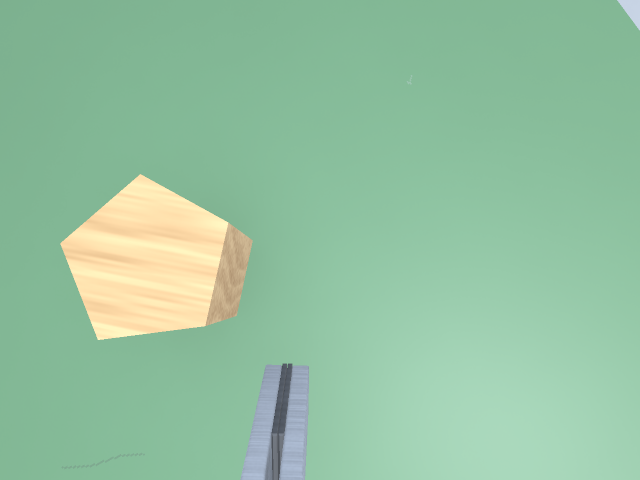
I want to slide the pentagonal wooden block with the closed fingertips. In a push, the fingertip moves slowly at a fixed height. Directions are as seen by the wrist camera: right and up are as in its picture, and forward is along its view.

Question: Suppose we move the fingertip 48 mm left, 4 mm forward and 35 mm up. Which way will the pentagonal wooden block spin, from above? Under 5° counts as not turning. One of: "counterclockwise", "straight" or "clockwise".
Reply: clockwise

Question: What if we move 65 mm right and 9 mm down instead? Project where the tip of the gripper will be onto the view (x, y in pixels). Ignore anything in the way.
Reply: (473, 412)

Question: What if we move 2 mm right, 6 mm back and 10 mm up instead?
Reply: (292, 364)
